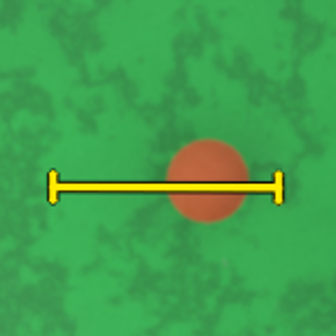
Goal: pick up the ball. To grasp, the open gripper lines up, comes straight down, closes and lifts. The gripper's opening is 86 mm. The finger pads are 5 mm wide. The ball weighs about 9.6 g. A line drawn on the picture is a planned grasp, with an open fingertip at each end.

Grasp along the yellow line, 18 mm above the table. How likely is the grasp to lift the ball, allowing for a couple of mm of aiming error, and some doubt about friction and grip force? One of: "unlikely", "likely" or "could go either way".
likely
